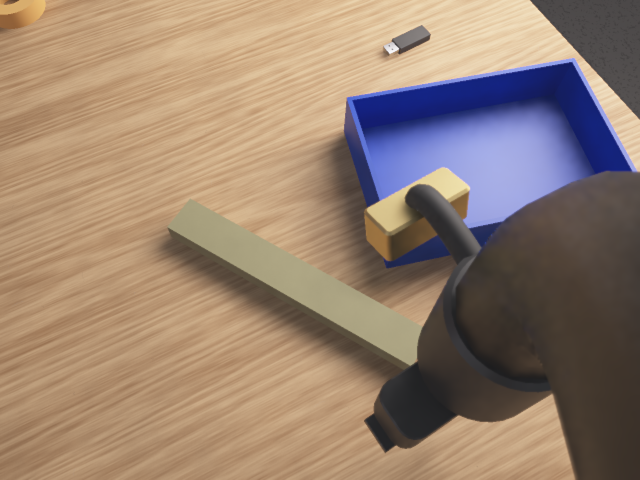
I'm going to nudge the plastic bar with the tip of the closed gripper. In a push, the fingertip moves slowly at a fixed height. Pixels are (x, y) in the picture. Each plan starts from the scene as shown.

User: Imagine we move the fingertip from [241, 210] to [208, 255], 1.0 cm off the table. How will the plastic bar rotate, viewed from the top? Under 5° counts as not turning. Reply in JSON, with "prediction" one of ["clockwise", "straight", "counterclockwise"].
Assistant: {"prediction": "counterclockwise"}

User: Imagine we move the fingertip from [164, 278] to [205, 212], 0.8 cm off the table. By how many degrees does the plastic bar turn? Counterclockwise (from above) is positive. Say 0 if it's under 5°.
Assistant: -16

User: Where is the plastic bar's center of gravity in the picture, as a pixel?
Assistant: [294, 281]

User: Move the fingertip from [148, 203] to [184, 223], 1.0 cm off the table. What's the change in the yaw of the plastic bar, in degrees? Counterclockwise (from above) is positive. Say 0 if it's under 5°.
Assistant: 0

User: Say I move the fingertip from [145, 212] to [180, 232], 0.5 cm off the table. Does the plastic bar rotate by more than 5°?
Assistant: No.

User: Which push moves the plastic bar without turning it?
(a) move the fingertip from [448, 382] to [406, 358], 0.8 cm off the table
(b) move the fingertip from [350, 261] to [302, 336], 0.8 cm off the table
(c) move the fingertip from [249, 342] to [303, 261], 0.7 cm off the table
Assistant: (a)

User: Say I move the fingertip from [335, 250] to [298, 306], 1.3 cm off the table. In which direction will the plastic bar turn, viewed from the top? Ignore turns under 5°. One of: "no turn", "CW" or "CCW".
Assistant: CW

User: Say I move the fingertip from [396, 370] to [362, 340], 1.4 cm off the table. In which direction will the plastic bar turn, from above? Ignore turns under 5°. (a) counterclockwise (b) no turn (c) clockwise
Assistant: b

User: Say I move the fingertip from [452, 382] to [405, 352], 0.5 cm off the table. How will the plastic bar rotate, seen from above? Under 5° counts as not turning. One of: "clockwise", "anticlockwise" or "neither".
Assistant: neither
